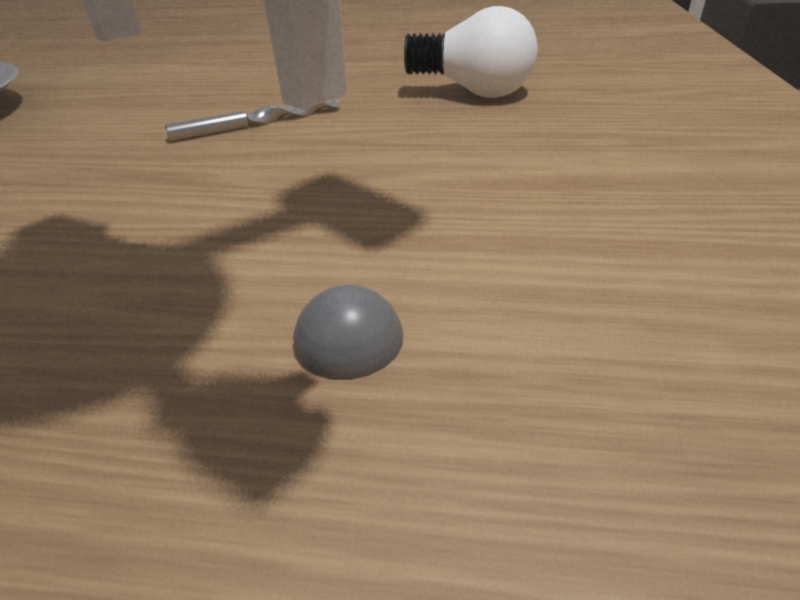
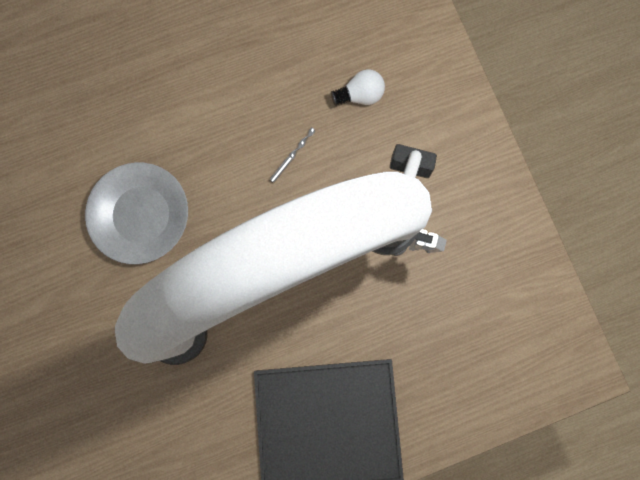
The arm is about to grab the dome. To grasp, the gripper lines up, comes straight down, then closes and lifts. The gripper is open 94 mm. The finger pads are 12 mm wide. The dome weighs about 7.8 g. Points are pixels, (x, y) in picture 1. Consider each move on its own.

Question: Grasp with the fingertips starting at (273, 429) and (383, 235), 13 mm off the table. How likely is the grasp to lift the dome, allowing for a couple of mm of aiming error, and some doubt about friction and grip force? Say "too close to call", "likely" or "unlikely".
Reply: unlikely

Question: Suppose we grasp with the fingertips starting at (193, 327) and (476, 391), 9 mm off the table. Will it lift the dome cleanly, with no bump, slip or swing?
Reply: No.
